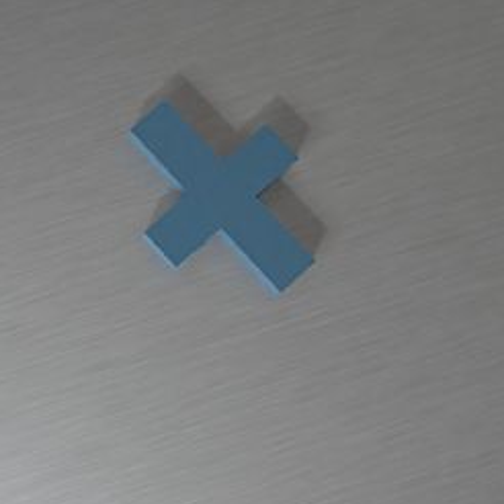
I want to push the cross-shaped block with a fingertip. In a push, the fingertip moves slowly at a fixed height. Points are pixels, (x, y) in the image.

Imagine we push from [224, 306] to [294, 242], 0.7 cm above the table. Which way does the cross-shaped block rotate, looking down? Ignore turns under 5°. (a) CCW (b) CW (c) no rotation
a
